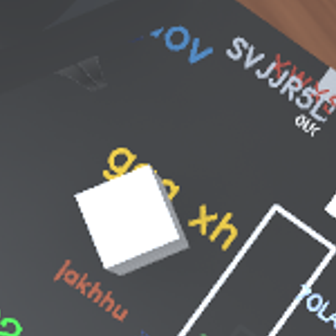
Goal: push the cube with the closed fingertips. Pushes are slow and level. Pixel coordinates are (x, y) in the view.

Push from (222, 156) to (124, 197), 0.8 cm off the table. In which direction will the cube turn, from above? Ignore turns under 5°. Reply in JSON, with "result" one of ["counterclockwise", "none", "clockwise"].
{"result": "counterclockwise"}
